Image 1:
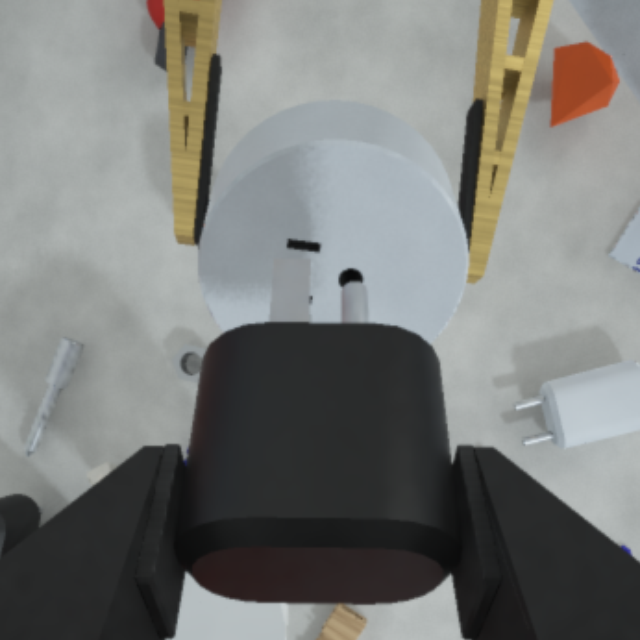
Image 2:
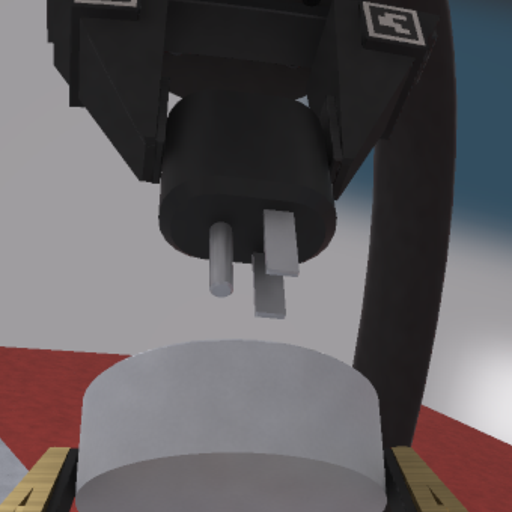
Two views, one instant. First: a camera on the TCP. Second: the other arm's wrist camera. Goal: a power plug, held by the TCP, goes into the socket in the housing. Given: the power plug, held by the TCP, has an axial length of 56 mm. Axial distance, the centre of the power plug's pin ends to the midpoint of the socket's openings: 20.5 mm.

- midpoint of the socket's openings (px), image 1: [323, 276]
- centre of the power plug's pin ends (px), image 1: [322, 289]
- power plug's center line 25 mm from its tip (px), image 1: [320, 398]
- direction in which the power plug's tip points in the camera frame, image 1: [0.01, -0.84, 0.54]
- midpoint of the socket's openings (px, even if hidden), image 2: [241, 409]
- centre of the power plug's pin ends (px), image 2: [251, 293]
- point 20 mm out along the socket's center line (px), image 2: [240, 321]
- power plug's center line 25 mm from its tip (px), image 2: [247, 209]
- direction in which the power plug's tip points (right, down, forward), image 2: [0.01, 0.80, -0.60]
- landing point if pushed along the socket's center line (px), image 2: [252, 386]
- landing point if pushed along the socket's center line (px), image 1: [321, 232]

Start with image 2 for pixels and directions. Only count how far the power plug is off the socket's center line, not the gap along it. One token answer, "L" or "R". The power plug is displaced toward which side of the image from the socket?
R

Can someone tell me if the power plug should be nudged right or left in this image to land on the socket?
It should be nudged left.

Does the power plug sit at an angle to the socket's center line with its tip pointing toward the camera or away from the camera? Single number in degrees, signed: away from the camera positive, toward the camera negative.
-9

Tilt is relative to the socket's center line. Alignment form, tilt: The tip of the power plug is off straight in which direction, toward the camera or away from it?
The tip is off straight by 9° toward the camera.

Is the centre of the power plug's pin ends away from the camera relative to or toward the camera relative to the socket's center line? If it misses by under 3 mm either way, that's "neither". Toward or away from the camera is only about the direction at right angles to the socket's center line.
toward

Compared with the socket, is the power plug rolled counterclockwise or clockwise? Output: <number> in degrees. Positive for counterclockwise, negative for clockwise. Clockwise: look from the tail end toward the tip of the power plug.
8
